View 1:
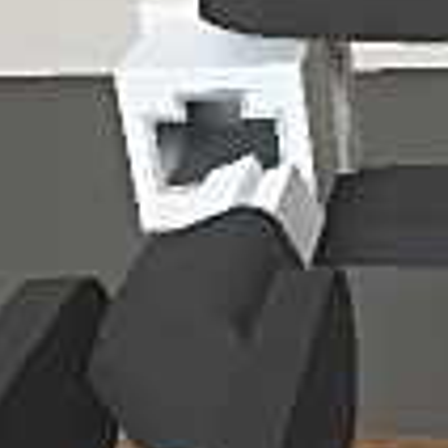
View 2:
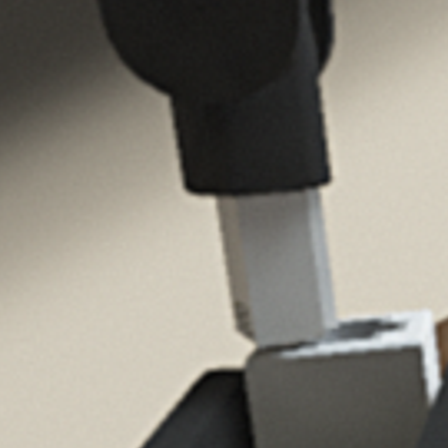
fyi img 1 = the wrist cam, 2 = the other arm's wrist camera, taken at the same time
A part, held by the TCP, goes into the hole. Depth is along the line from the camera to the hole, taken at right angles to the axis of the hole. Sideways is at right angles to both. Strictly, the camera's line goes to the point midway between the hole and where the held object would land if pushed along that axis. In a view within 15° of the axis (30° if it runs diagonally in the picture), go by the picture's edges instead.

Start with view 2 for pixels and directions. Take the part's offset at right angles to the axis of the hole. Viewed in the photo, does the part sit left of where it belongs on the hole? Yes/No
Yes

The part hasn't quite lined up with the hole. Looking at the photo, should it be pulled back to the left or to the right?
It should be pulled back to the right.

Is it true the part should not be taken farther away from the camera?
No

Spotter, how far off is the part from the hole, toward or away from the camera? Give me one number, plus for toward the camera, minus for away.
+2.3 mm
